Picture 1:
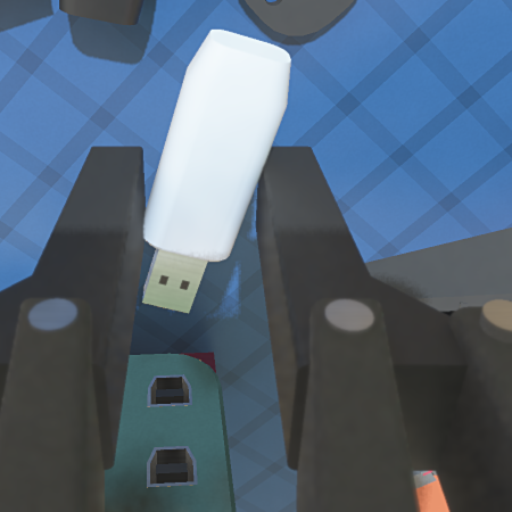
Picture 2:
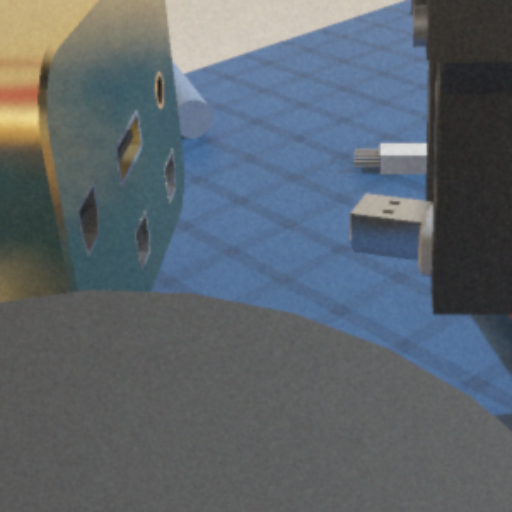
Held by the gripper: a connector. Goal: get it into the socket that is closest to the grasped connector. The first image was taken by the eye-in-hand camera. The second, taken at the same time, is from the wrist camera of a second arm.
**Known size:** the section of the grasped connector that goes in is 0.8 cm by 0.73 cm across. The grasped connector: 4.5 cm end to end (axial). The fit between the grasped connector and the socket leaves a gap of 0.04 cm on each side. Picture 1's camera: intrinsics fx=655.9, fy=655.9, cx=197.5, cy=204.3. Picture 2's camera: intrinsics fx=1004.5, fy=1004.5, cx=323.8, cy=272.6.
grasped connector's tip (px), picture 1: (166, 295)
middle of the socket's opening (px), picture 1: (171, 465)
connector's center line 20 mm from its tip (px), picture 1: (199, 197)
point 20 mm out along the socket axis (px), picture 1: (169, 396)
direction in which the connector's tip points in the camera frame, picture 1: [-0.28, 0.83, 0.48]
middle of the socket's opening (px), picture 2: (89, 220)
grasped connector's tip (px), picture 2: (357, 223)
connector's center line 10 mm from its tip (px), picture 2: (417, 231)
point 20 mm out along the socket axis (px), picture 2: (211, 220)
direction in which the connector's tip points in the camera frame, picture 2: [-0.94, -0.14, 0.31]
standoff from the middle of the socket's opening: 44 mm
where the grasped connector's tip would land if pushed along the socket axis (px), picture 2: (90, 224)
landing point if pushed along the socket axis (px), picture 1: (171, 463)

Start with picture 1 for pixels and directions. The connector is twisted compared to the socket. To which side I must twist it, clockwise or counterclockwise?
Counterclockwise

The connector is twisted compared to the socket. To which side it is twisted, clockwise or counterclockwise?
Clockwise

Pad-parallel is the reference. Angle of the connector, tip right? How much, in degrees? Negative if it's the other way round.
-16

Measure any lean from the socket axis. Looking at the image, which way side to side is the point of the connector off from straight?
Left

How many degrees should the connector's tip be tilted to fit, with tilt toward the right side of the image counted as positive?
16°

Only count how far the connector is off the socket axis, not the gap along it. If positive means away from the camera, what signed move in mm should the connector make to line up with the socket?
-1 mm

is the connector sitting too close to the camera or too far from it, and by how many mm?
too far from the camera, 1 mm

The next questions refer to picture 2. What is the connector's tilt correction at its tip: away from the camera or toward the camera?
The tip needs 15° toward the camera.
